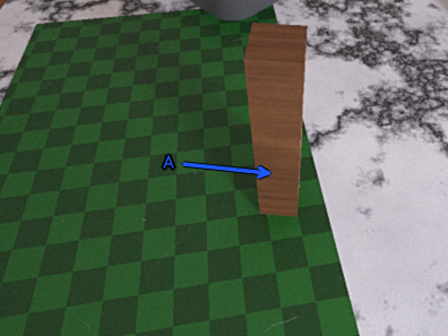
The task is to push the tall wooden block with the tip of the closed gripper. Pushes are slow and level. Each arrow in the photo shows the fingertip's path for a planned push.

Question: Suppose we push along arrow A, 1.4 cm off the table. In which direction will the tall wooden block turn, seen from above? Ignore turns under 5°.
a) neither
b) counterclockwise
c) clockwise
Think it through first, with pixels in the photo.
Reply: The push goes from [184, 164] to [268, 173].
In the photo, it goes mostly right.
The center of mass is at [279, 138]. Projected to the push's height, it's at [279, 185].
The push's line passes above the center of mass.
Pushing right, above the center of mass, turns it clockwise.
Answer: c
